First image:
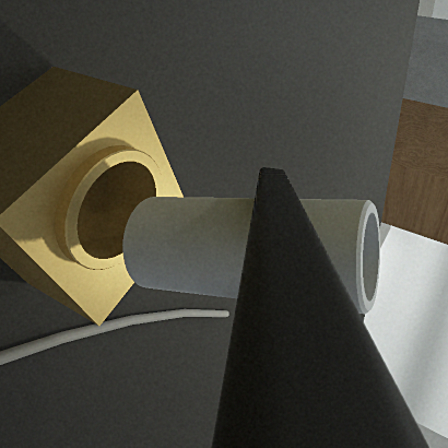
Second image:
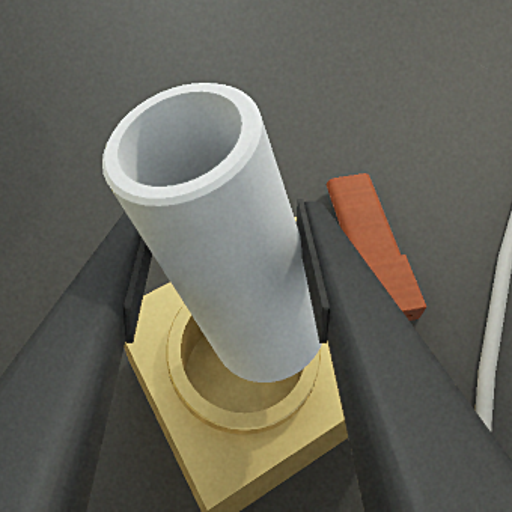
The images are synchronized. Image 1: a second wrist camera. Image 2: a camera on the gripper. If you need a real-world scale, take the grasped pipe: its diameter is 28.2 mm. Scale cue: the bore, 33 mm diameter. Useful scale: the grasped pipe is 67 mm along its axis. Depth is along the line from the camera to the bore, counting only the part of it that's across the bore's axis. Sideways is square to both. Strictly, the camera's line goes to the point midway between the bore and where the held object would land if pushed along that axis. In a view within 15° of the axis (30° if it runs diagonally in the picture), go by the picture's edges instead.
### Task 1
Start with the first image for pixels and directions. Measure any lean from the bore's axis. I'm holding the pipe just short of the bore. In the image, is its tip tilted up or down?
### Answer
Down

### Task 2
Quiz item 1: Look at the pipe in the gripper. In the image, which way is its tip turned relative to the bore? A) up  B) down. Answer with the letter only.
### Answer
B

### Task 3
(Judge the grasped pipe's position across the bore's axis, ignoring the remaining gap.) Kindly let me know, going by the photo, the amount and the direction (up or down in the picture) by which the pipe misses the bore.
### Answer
Down, 5 mm

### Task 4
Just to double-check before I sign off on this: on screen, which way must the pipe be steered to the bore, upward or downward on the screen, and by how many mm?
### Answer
Upward, 5 mm

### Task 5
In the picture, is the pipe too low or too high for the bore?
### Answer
It's too low in the picture.

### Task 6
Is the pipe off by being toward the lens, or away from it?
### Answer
Away from the lens, 4 mm.

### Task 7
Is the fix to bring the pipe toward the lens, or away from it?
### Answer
Toward the lens, 4 mm.
